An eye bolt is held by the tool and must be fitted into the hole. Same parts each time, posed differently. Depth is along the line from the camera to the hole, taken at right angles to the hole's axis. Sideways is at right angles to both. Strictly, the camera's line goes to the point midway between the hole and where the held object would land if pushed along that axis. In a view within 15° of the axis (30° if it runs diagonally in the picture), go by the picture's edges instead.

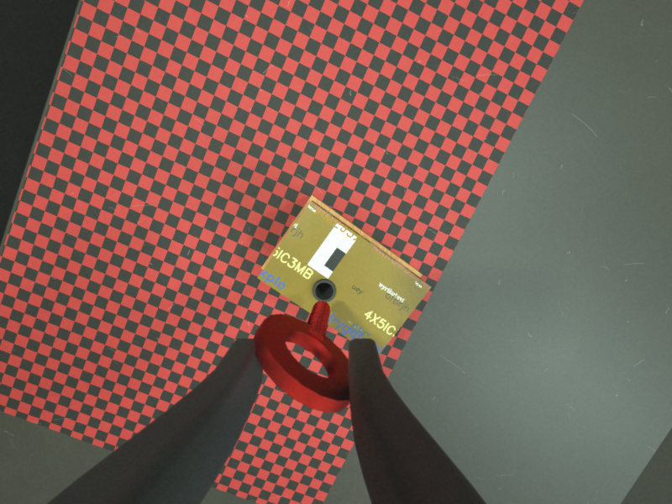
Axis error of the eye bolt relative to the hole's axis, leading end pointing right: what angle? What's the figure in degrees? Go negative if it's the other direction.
5
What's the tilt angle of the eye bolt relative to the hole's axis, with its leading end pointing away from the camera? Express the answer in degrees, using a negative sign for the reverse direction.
0
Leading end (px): (321, 308)
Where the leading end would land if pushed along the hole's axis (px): (322, 294)

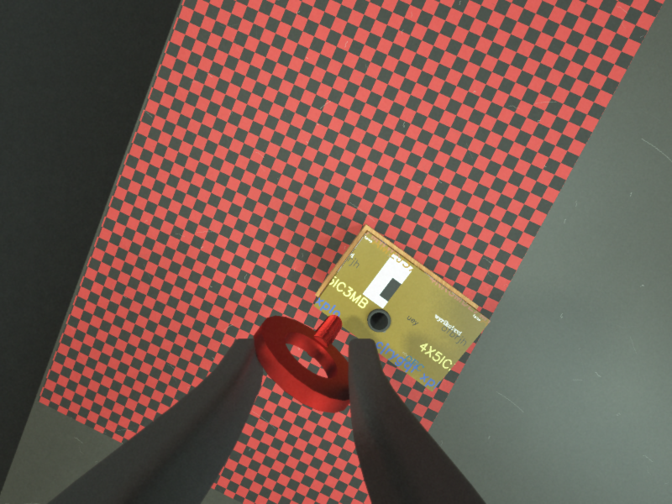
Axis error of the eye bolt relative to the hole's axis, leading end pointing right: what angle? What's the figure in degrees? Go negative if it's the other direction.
5
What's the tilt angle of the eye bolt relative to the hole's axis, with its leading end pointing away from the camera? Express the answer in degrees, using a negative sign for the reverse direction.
4
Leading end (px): (333, 323)
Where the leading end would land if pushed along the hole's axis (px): (337, 309)

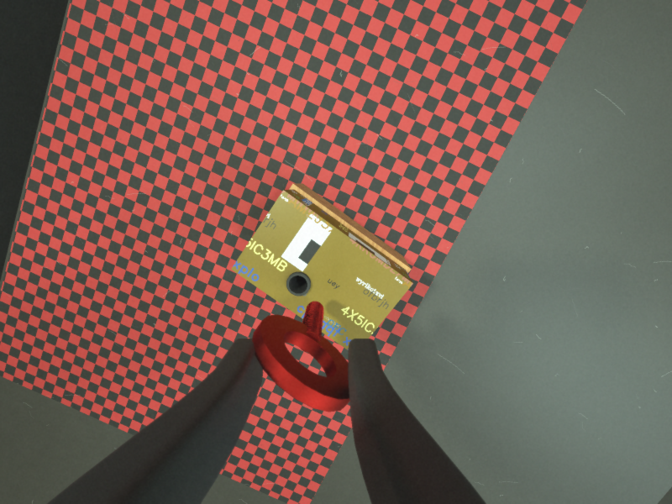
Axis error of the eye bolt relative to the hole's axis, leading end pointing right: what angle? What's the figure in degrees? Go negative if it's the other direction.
-3
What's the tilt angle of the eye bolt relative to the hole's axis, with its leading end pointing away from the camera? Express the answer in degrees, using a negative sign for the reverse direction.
4
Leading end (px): (315, 309)
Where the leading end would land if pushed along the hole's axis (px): (319, 297)

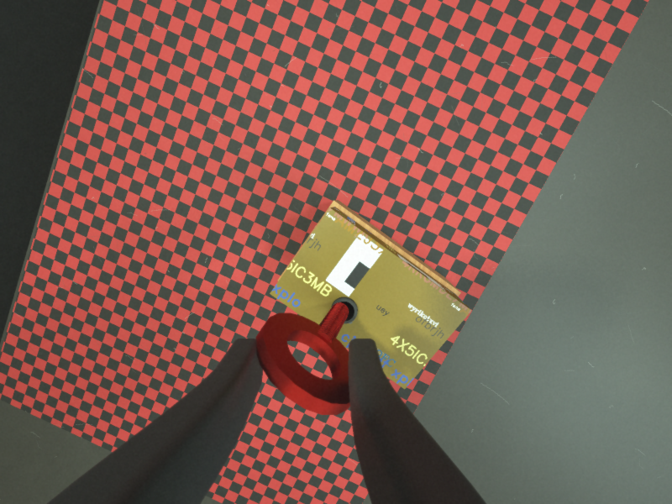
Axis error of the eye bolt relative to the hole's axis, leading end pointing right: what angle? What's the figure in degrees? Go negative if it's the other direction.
8
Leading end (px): (340, 310)
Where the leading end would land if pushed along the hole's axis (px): (340, 310)

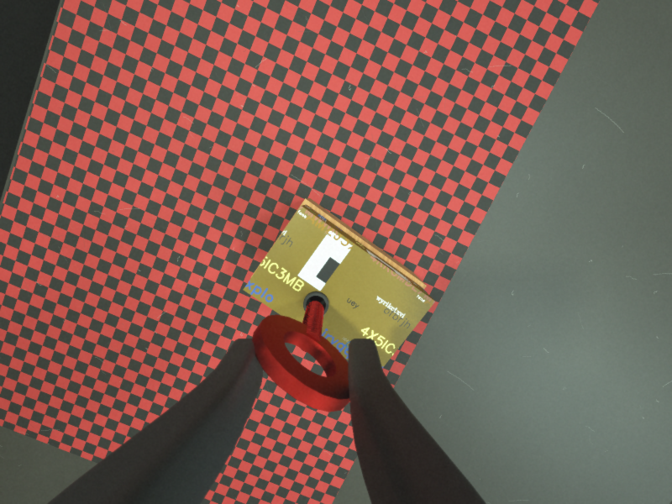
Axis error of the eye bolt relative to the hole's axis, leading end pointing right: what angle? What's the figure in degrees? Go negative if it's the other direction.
0
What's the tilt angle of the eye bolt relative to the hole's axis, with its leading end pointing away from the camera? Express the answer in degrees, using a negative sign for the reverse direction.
0
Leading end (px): (315, 309)
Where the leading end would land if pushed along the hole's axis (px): (315, 305)

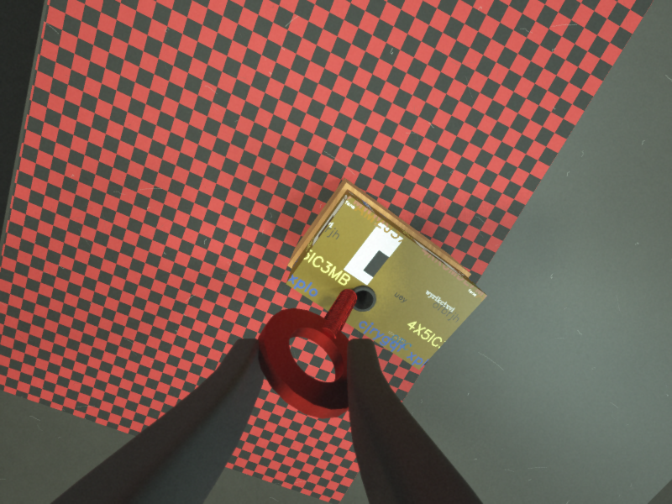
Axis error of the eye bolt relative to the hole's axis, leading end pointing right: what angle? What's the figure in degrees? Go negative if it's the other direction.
16
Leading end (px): (348, 296)
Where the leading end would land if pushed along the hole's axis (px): (348, 295)

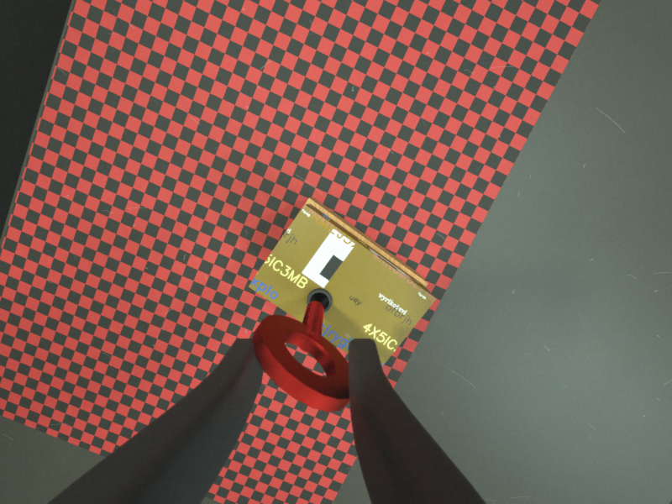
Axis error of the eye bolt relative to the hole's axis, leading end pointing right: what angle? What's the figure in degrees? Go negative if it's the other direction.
-1
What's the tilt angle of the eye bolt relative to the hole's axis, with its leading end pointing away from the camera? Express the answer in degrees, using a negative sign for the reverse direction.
0
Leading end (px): (315, 309)
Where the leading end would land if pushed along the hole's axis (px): (316, 302)

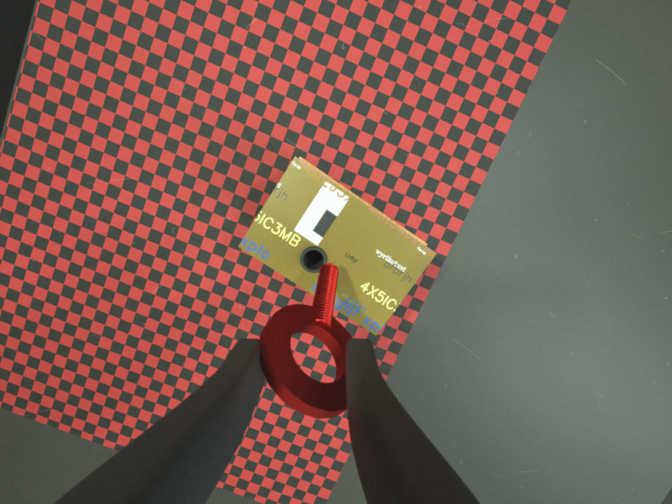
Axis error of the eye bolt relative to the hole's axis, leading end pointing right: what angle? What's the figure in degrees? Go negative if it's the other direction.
5
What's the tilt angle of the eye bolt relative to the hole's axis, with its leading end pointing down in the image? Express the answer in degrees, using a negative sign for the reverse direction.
-23
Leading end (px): (329, 270)
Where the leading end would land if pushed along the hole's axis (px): (329, 266)
